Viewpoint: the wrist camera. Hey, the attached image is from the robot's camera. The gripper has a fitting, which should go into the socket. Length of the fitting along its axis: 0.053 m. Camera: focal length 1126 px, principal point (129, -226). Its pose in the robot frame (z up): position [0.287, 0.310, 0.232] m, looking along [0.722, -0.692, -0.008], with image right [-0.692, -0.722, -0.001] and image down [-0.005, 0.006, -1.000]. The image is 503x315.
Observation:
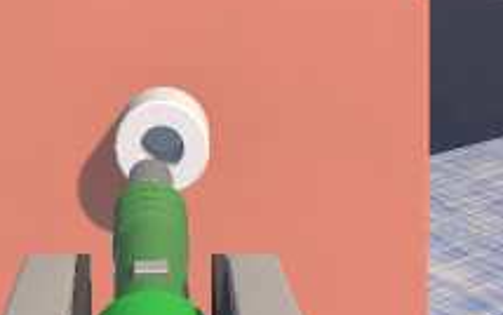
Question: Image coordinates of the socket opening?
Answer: (161, 148)

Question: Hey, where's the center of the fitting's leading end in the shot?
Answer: (150, 176)

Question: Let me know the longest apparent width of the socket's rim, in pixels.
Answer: 44 px

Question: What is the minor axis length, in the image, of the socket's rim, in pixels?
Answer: 43 px

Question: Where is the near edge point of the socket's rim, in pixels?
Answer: (164, 127)

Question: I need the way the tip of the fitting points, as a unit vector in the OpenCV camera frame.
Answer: [0.01, -0.25, 0.97]

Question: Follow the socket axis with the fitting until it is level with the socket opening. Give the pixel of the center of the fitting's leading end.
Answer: (153, 155)

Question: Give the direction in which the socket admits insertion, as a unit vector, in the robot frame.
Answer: [0.67, -0.74, 0.00]

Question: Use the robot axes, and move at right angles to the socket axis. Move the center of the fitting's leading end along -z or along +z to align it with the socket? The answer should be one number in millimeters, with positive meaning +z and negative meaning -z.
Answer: 1.1

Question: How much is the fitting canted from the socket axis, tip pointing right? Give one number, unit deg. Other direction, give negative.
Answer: -5

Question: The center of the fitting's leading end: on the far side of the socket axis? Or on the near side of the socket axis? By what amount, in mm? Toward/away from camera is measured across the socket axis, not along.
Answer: far side, 1.3 mm

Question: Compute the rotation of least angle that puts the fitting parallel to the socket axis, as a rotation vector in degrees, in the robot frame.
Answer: [10, 9, -3]

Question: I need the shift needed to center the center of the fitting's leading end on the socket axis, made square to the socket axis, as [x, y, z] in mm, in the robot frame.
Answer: [-1.0, -0.9, 1.1]

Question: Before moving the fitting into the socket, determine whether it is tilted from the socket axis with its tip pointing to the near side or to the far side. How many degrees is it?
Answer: near side, 14 deg

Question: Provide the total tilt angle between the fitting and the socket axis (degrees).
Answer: 14 deg
